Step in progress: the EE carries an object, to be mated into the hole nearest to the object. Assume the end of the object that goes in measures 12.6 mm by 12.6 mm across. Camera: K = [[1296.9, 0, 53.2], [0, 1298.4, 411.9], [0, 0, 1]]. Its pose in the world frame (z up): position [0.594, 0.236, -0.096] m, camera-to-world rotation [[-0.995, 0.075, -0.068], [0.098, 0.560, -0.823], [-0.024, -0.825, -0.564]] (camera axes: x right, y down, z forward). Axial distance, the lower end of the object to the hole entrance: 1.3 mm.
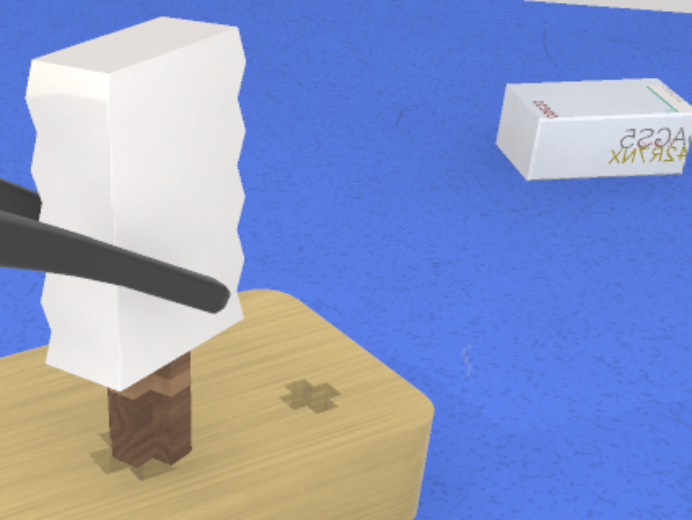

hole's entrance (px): (136, 450)
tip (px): (150, 447)
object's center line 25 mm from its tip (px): (145, 302)
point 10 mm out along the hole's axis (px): (137, 398)
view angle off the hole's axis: 54 degrees
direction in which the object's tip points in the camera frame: [0.06, 0.87, 0.49]
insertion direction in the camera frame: [0.02, 0.83, 0.56]
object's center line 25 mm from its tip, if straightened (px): (153, 309)
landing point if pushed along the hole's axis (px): (150, 453)
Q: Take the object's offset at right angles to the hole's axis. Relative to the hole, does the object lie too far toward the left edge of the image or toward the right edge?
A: It lies too far toward the right edge.
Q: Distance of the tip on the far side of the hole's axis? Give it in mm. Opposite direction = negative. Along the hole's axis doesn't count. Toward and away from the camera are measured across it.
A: -0.8
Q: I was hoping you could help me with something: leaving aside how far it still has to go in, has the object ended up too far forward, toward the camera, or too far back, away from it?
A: forward
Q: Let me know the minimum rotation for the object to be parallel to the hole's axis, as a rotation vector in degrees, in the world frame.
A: [-5, -2, 0]
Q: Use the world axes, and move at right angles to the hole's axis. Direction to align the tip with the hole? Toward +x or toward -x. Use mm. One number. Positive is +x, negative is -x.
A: +2.0
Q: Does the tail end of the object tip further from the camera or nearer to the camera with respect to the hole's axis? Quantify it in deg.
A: 5 degrees further
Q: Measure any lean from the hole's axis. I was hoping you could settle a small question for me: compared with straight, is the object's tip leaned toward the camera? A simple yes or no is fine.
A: Yes
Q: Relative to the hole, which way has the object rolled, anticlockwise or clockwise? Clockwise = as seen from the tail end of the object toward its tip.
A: anticlockwise
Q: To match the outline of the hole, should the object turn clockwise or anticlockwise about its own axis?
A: clockwise
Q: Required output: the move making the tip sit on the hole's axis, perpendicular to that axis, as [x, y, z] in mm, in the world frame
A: [2.0, -1.2, 0.0]
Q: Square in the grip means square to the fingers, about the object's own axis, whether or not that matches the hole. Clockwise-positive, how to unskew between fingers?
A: +21°
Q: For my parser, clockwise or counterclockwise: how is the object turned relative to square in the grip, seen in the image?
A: counterclockwise
